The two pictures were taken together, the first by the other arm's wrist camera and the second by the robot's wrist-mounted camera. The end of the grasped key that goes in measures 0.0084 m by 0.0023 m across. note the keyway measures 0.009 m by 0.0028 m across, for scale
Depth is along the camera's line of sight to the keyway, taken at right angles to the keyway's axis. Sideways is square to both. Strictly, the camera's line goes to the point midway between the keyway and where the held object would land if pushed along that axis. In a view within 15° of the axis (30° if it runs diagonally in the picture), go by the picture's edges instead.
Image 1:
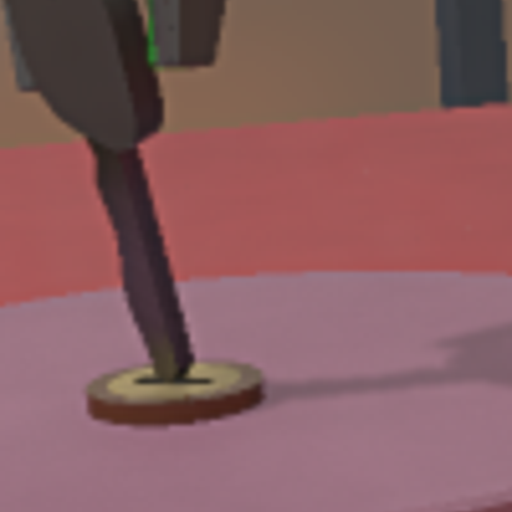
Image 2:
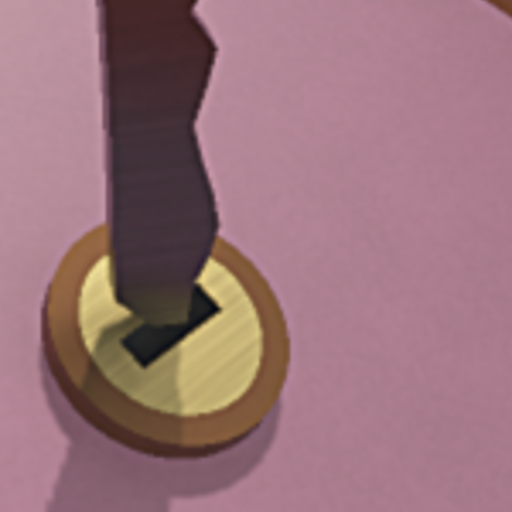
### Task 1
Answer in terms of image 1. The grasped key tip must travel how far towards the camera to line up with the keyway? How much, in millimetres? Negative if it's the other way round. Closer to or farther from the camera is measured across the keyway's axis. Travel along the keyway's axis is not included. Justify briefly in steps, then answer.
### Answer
Image 1: tip at [171, 375], keyway at [174, 380]
Image 2: tip at [166, 313], keyway at [171, 325]
Let g be the gap along the axis, d the offset away from image 1's camera, and s the offset to the right in image 1
s ≈ -0.3 mm
In image 1 it looks 0.6 mm out along the axis: 0.97 g + 0.23 d = 0.6
In image 2 it looks -0.8 mm across the axis (right is positive): 0.99 d + 0.14 s = -0.8
Solving: g = 0.8 mm, d = -0.8 mm
Final answer: -0.8
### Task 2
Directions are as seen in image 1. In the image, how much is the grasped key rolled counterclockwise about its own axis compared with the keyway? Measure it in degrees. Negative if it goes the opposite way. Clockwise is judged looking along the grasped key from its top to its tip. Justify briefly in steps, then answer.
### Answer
Across its tip, its midline runs from [162, 380] to [180, 370]
Matched to the keyway, that would run from [167, 382] to [175, 369]
So it's rolled about 34° clockwise
Final answer: -34
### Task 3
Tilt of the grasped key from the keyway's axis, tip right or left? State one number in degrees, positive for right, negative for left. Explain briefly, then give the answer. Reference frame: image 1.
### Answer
Tip at [171, 375]
30 mm back along its center line: [104, 130]
If it were straight, that would be at [147, 95]
The difference has a component of 44.7 px left
At about 9.84 px/mm, that's 44.7 / 9.84 = 4.5 mm
Its top leans asin(4.5 / 30) = 9° that way, so its tip points right
Final answer: 9
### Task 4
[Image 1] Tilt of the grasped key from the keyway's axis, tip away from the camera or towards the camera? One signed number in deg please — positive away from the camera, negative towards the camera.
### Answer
20
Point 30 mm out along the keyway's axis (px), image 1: [150, 102]
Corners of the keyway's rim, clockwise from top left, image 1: [130, 383], [142, 376], [217, 378], [206, 385]
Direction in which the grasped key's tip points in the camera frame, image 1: [0.23, 0.82, 0.53]
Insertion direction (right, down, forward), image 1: [0.09, 0.97, 0.22]
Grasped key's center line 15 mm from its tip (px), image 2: [168, 152]
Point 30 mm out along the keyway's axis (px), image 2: [315, 78]
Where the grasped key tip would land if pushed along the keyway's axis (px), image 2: [163, 318]
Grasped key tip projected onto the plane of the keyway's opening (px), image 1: [171, 382]
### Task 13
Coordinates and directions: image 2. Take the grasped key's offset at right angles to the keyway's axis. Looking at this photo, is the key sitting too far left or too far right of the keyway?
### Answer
It's sitting too far left.
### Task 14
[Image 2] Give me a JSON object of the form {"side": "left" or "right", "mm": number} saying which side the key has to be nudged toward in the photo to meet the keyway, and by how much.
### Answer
{"side": "right", "mm": 0.8}
